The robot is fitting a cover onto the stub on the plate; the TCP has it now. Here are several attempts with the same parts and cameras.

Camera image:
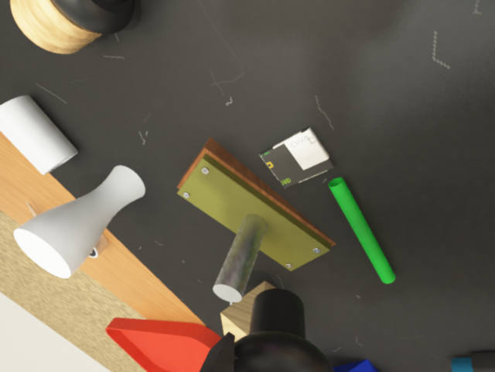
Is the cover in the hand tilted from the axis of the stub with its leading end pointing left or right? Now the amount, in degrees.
left, 8°
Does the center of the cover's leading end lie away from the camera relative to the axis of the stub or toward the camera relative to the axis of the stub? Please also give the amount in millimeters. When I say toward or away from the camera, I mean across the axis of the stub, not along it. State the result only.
toward, 25 mm
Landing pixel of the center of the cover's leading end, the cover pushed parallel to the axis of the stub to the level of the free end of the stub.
(283, 286)
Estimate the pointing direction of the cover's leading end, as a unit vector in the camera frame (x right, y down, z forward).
[0.12, -0.44, 0.89]
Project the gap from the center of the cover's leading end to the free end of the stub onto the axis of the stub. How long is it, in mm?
10 mm

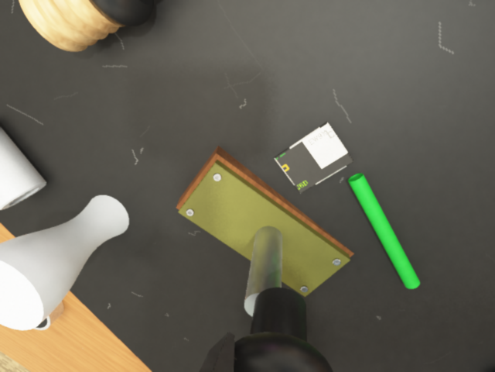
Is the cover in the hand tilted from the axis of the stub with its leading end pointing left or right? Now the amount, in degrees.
right, 2°
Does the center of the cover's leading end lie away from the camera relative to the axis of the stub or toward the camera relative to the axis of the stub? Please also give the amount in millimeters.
toward, 2 mm
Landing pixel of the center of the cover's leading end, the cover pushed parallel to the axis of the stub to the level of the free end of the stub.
(280, 304)
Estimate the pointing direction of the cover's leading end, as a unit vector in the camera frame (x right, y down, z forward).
[0.15, -0.47, 0.87]
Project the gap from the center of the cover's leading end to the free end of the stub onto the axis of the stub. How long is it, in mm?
1 mm

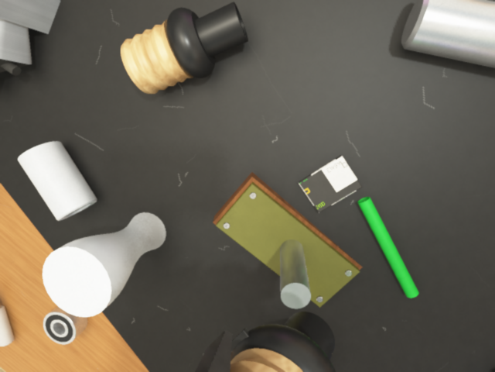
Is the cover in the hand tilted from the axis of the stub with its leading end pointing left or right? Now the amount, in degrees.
right, 21°
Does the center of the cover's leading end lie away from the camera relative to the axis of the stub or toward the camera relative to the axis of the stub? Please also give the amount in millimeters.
toward, 2 mm
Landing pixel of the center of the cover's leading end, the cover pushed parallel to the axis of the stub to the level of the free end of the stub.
(303, 291)
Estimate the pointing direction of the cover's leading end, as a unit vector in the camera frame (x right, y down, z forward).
[0.47, -0.09, 0.88]
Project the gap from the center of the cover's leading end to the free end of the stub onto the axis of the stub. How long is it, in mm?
31 mm

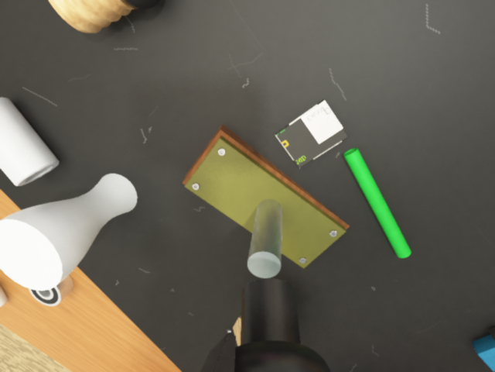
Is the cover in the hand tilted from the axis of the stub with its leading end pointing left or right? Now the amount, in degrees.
left, 7°
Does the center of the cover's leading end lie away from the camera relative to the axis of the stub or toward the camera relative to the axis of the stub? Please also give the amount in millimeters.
toward, 3 mm
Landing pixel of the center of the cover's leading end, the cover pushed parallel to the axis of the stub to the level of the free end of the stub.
(270, 260)
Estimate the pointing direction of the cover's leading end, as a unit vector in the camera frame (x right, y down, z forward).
[0.01, -0.70, 0.71]
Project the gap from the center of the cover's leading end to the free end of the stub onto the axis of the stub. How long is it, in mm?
19 mm

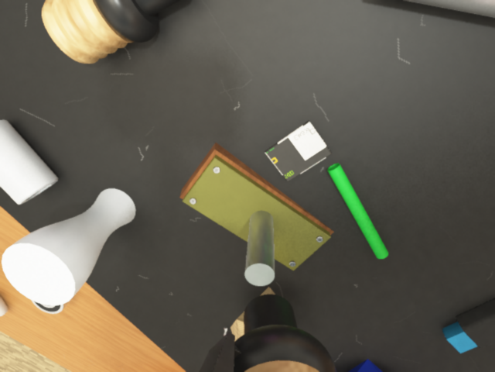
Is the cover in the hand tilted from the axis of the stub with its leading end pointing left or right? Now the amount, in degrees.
left, 5°
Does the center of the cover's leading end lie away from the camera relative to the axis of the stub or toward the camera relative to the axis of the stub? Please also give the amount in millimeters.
toward, 6 mm
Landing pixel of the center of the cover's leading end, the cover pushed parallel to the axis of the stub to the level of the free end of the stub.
(268, 266)
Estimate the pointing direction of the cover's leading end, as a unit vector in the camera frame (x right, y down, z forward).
[-0.02, -0.28, 0.96]
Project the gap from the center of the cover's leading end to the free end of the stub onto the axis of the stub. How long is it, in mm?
30 mm

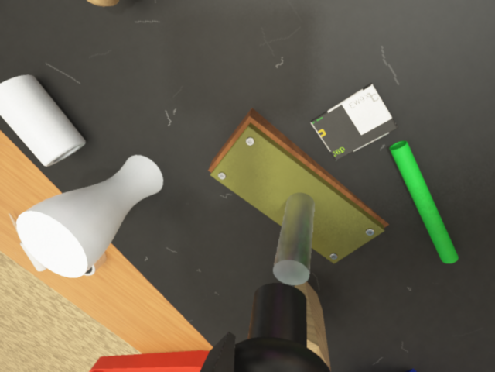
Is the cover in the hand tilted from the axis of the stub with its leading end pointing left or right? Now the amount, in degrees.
left, 4°
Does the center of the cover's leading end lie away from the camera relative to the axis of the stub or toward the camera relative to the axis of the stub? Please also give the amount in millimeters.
away, 4 mm
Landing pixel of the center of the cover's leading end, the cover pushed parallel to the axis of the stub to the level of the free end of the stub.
(283, 277)
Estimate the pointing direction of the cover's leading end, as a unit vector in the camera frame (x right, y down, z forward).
[0.15, -0.60, 0.79]
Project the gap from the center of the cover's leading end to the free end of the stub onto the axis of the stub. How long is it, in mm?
11 mm

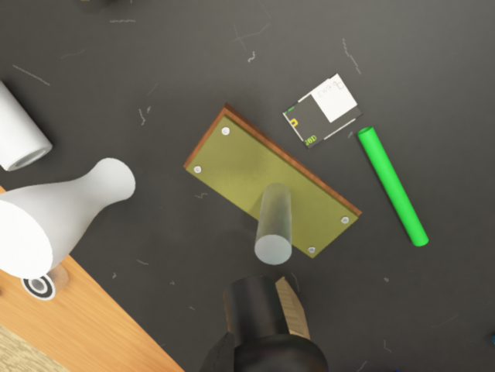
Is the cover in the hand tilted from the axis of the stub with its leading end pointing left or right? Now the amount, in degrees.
left, 19°
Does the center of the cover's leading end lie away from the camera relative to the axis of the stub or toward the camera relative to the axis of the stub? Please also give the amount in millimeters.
away, 11 mm
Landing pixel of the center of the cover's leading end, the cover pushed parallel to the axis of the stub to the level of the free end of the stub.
(252, 266)
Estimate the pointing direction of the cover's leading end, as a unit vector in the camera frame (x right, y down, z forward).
[-0.21, -0.68, 0.71]
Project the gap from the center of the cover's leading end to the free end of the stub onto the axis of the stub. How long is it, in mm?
14 mm

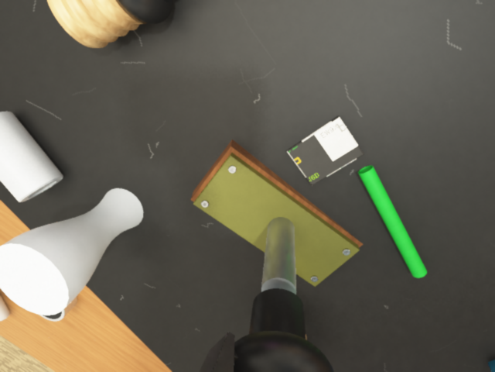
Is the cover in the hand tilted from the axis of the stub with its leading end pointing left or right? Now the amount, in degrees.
0°
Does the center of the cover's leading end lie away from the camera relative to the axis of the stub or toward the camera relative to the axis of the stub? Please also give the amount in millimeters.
0 mm
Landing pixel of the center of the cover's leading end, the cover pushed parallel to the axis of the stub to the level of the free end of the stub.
(278, 291)
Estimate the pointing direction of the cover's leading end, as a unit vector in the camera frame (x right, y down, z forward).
[0.12, -0.44, 0.89]
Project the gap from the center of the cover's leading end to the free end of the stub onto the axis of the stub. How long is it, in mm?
9 mm
